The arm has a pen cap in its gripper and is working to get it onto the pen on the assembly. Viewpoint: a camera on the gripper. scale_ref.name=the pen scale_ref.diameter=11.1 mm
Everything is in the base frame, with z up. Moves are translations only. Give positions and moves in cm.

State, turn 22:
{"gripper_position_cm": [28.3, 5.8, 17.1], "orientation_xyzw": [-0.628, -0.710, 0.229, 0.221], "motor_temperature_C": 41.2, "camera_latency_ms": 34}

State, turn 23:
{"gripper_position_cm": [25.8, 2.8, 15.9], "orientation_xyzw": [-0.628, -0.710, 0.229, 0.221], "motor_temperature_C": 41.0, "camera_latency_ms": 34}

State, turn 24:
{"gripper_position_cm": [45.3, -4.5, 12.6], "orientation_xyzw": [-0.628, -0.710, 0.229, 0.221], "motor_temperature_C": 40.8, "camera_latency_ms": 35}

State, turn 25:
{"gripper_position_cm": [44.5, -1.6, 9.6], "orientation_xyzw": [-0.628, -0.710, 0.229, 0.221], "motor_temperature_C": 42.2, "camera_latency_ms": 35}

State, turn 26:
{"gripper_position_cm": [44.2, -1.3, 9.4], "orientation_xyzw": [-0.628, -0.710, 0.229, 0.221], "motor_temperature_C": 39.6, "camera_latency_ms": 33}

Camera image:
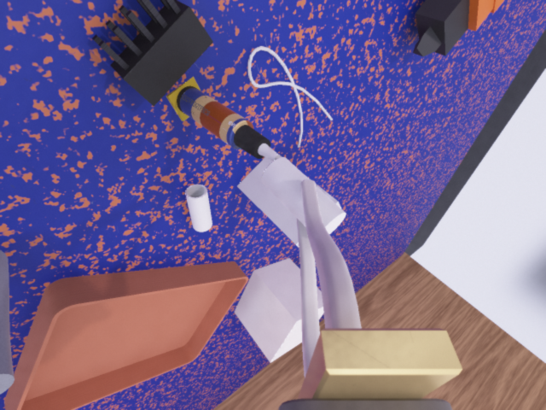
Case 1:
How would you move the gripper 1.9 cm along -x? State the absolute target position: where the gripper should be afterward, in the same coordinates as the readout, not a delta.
[42.3, -1.3, 9.4]
